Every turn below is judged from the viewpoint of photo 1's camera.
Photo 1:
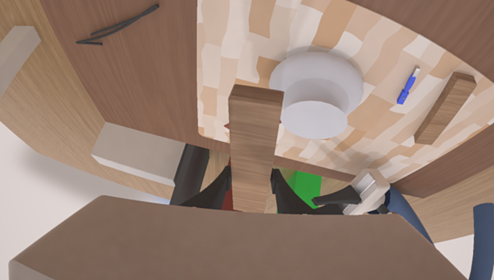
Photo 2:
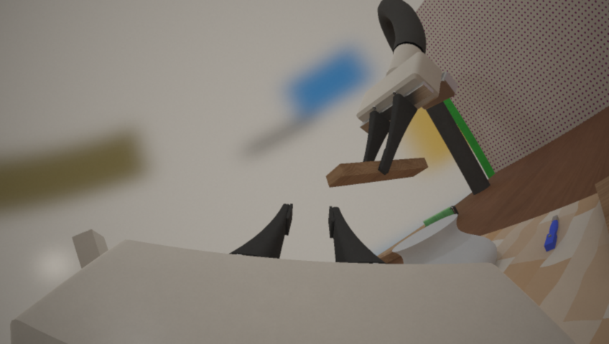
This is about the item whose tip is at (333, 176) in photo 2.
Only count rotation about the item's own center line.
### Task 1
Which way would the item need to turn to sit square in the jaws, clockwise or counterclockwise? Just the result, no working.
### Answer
Counterclockwise
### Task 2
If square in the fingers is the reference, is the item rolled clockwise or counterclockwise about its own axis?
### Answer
Clockwise
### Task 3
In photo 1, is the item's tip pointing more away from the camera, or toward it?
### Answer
Away
